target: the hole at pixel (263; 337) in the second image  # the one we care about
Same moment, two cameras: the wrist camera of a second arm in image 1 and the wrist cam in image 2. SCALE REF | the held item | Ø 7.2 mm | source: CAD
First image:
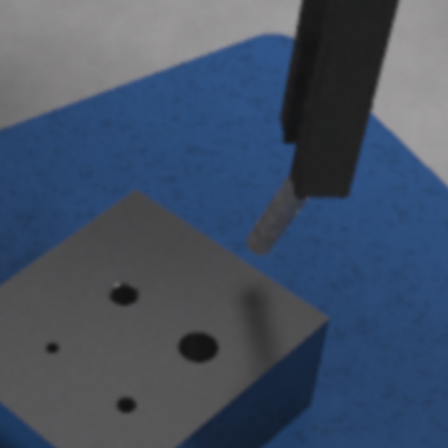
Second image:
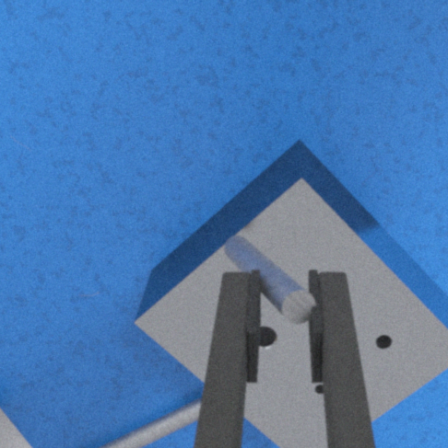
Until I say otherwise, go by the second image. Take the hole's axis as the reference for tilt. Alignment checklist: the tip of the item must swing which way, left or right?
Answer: right
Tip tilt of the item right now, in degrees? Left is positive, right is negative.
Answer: +14°
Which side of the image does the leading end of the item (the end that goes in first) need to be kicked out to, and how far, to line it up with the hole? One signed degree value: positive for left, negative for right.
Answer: -14°
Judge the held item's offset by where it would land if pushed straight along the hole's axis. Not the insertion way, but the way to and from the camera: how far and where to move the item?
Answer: 34.8 mm farther from the camera
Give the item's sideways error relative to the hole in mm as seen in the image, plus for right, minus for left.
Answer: -10.0 mm
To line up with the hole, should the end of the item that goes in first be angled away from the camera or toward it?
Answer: toward
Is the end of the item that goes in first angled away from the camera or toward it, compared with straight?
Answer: away
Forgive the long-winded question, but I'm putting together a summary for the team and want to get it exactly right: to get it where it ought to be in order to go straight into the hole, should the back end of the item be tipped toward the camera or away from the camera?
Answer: Away
